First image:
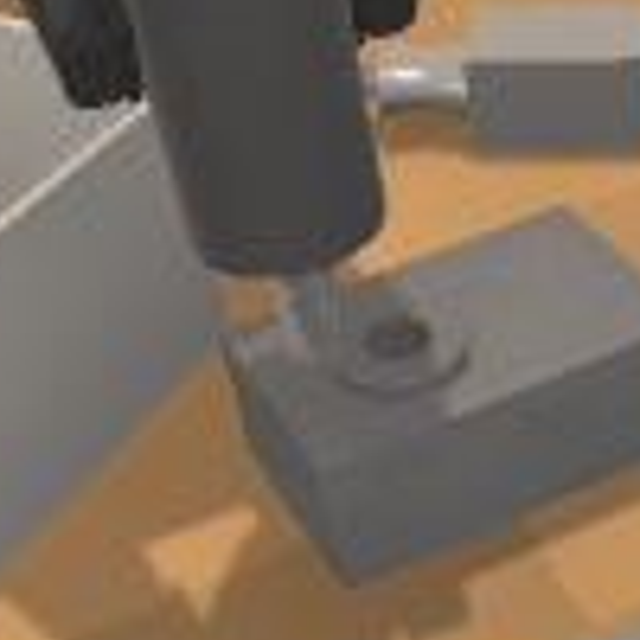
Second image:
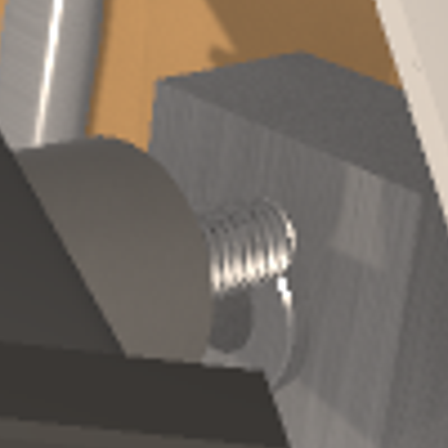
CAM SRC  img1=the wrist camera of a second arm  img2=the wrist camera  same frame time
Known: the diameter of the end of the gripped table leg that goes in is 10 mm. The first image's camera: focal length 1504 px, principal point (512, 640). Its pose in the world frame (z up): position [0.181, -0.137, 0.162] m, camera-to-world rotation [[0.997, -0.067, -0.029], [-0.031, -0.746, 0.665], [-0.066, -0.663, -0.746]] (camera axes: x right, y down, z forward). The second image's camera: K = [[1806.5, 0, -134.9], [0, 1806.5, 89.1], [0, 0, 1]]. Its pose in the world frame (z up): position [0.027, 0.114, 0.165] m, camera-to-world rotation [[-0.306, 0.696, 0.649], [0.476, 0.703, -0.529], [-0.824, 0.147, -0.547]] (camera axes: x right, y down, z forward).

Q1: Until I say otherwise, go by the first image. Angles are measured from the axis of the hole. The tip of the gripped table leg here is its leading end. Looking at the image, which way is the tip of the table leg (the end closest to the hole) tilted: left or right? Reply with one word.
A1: right

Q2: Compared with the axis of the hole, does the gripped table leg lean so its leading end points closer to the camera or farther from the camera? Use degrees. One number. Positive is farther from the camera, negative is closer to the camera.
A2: +1

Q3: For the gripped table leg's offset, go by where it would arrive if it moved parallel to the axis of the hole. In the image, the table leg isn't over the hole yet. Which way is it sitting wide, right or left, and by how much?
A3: Left, 12 mm

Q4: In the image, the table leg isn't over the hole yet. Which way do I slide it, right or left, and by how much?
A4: Right, 12 mm
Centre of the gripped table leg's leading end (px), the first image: (318, 342)
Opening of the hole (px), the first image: (397, 338)
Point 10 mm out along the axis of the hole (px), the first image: (389, 281)
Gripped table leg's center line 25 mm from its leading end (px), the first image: (282, 195)
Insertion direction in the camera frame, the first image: [0.07, 0.66, 0.75]
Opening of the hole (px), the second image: (218, 306)
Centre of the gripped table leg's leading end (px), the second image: (263, 238)
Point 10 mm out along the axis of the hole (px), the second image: (151, 326)
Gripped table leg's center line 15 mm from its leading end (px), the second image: (160, 261)
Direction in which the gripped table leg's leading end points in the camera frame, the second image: [0.82, -0.11, 0.56]
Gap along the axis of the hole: 0 mm
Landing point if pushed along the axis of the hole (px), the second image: (266, 238)
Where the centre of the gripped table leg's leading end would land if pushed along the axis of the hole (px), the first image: (318, 344)

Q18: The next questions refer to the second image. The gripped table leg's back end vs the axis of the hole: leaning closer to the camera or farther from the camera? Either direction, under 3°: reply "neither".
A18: neither

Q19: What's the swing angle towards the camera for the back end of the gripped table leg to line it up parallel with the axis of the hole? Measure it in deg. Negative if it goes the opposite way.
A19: -1
